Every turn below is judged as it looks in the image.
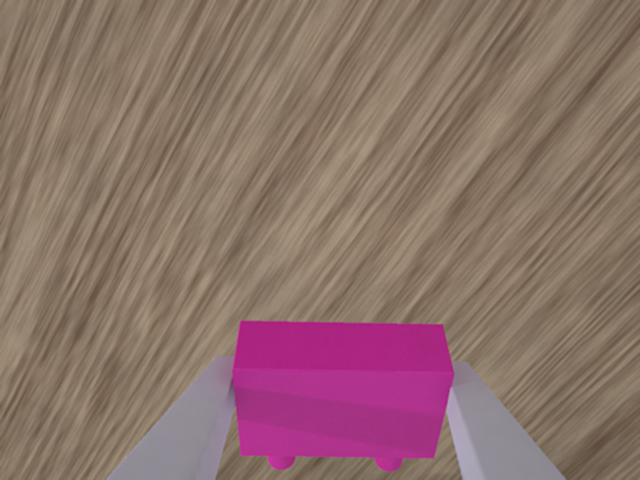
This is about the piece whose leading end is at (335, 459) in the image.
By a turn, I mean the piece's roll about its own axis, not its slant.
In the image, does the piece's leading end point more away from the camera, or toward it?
Away
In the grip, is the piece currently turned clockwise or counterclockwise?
Counterclockwise
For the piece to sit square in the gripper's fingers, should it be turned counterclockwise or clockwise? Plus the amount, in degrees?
2 degrees clockwise
